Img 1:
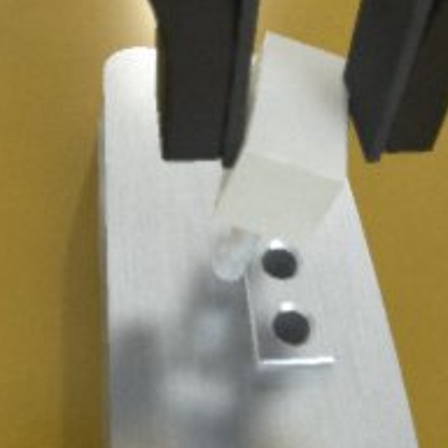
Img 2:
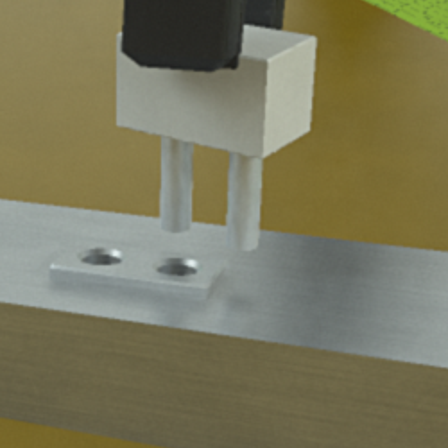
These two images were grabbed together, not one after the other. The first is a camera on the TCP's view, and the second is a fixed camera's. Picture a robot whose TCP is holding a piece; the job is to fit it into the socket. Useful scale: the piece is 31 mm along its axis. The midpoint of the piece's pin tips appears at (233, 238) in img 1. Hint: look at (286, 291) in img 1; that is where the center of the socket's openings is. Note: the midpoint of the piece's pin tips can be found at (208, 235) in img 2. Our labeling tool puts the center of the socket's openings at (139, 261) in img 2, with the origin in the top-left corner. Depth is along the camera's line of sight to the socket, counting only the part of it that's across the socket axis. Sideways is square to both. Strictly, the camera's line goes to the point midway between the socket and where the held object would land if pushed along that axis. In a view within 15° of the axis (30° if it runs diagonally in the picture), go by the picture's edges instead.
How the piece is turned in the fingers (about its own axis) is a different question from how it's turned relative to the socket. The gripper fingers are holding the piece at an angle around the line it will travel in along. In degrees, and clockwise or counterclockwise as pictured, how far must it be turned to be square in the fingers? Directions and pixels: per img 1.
17 degrees, counterclockwise
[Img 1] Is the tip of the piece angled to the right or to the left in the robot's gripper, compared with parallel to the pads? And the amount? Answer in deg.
12° left
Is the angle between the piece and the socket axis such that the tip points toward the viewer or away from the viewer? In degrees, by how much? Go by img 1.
3° toward
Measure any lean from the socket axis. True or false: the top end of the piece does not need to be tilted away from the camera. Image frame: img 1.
True
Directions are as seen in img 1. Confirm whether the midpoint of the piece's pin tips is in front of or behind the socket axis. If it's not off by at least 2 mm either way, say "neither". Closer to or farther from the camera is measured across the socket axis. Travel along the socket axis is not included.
behind
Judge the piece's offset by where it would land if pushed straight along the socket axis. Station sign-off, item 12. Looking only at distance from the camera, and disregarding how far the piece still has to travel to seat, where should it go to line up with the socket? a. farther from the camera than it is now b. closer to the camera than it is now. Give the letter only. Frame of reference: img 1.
b
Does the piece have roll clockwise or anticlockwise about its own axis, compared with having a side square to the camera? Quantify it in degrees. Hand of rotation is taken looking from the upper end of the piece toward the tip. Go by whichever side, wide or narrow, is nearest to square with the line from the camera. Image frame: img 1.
12° anticlockwise
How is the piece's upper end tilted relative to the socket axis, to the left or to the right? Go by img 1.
right
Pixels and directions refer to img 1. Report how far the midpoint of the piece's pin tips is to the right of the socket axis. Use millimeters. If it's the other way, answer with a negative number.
-11
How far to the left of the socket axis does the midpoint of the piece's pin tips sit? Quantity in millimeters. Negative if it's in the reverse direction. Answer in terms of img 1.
11
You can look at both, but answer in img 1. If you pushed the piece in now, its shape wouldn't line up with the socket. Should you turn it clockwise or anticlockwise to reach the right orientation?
Turn it anticlockwise.
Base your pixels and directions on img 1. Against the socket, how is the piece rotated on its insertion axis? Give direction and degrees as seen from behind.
Clockwise 17°
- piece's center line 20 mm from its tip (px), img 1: (276, 155)
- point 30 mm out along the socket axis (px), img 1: (346, 166)
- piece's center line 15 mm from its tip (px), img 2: (211, 142)
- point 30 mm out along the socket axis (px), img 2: (146, 61)
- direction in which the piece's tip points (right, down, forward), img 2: [0.05, 0.85, 0.52]
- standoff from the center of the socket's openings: 3 mm
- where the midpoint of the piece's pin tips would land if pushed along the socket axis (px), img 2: (207, 251)
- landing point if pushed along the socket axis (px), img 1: (230, 248)
